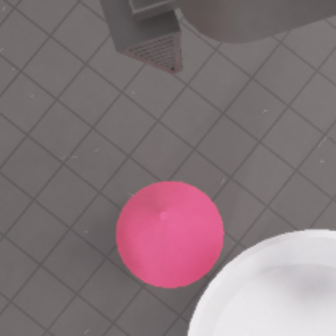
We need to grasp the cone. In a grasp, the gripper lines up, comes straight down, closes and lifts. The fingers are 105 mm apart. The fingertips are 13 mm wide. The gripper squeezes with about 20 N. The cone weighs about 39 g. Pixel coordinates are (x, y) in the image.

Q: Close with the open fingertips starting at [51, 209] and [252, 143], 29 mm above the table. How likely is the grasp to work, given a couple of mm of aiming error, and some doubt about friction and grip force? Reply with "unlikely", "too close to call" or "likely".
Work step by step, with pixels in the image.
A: Way in: clear.
Between the pads: nothing. They close 6 mm to the side of it.
Answer: unlikely
